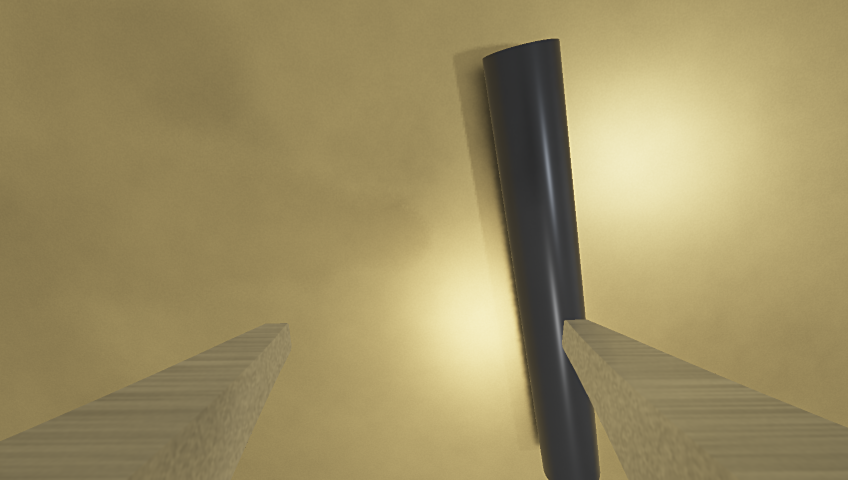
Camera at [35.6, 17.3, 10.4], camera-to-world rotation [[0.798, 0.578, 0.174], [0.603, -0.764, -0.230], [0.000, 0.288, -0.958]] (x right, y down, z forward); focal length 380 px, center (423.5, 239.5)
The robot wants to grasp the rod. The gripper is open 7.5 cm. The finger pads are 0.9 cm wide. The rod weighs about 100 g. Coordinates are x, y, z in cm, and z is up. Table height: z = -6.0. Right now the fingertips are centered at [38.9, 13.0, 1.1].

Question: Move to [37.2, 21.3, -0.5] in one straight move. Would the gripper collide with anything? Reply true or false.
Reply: false

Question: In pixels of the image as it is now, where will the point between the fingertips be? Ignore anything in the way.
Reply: [566, 37]

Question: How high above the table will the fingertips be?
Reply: 5.5 cm
